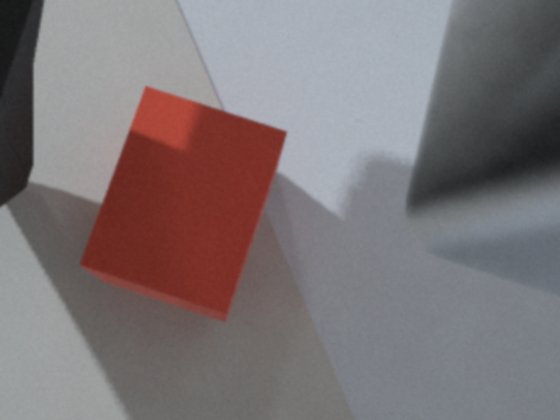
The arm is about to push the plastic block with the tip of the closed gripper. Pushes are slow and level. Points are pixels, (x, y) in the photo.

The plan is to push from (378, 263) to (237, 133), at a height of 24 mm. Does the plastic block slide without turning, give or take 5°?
No.
